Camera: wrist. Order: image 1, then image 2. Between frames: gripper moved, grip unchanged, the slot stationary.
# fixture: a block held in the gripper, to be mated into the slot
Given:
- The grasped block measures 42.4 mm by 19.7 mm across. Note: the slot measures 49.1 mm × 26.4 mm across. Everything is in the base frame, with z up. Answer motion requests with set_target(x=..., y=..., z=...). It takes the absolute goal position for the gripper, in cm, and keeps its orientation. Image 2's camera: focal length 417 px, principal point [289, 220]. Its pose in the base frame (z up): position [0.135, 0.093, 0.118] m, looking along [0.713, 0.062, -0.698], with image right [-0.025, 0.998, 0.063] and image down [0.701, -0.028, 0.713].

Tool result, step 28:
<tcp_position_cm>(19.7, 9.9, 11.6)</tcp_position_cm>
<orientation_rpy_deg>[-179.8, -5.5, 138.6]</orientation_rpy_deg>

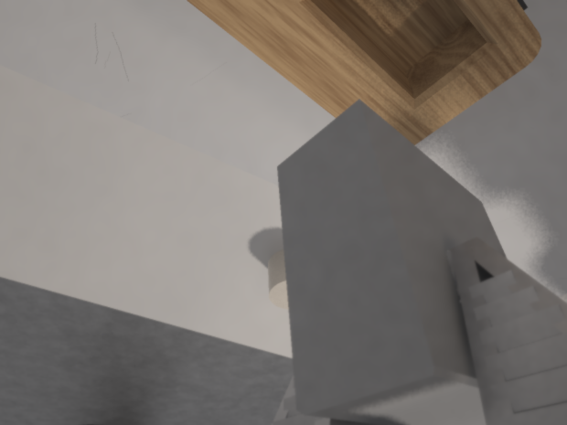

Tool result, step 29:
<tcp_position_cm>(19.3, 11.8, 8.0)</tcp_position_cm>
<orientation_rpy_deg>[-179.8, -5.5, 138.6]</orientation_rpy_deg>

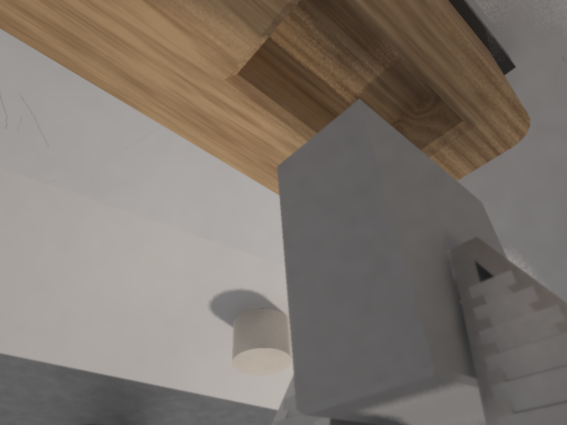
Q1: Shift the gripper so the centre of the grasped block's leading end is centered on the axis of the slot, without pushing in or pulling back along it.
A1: set_target(x=18.9, y=11.4, z=8.0)
